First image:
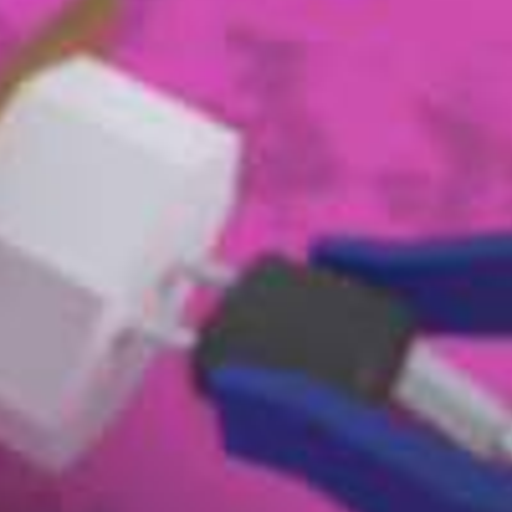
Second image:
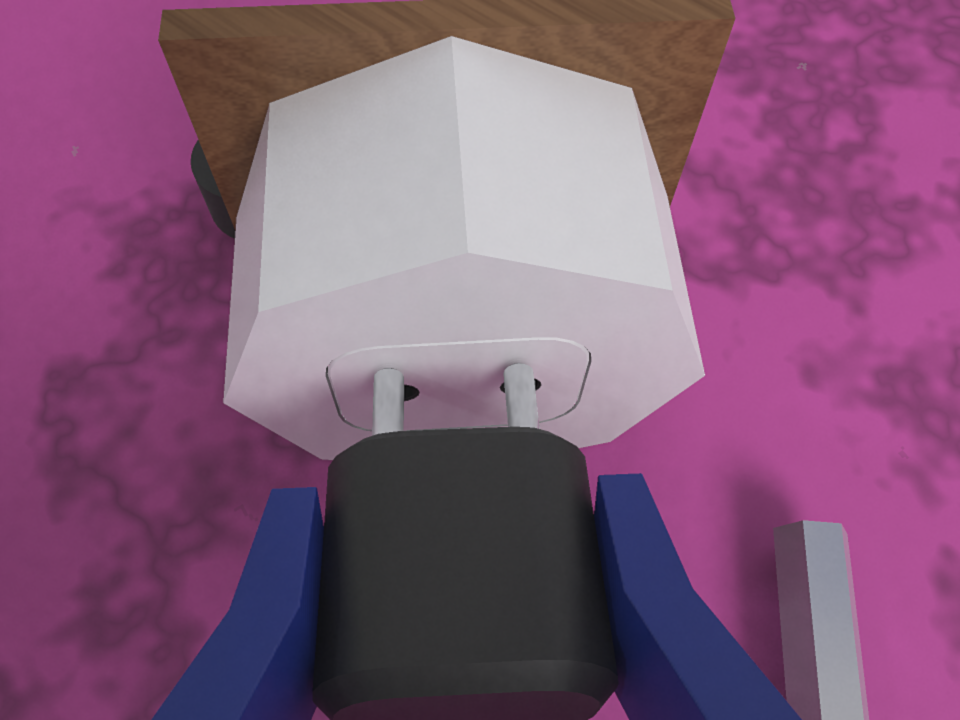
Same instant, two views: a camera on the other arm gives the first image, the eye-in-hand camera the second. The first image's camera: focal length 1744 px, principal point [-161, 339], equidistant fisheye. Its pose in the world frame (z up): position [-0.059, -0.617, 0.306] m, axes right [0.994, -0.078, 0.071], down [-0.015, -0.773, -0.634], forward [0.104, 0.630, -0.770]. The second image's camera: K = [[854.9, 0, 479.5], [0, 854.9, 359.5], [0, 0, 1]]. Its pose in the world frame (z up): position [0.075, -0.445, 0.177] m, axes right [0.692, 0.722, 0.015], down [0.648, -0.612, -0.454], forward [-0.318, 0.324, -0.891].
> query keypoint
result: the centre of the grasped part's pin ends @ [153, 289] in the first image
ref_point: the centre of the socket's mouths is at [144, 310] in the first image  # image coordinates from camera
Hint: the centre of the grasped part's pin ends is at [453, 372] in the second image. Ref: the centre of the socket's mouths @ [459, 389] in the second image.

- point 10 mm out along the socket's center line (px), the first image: [189, 335]
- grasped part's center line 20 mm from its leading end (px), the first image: [247, 327]
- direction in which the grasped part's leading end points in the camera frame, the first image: [-0.80, -0.36, 0.48]
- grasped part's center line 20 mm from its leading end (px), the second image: [458, 492]
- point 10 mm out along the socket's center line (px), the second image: [463, 450]
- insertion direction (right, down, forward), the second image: [-0.07, -0.89, 0.45]
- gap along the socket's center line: 0.7 mm
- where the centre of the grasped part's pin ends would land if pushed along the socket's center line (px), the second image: [453, 368]
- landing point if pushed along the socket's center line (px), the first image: [150, 287]
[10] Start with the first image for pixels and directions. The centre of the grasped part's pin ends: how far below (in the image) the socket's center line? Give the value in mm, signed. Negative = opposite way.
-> -4.4
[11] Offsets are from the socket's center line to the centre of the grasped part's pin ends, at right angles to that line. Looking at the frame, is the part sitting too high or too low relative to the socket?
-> Too high
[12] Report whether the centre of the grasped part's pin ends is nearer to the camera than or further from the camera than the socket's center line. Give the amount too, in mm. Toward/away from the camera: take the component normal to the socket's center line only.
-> nearer, 6.2 mm
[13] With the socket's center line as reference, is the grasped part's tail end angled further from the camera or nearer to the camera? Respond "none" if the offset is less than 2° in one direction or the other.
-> nearer
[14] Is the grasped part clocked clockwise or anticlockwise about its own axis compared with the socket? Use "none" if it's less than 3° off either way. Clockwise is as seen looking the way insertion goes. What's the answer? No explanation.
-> none
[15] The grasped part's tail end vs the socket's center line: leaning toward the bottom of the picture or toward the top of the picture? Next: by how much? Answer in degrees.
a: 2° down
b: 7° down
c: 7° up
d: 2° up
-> c
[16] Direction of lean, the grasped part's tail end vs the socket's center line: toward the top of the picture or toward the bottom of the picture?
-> up
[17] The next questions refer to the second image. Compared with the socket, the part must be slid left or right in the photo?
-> Right
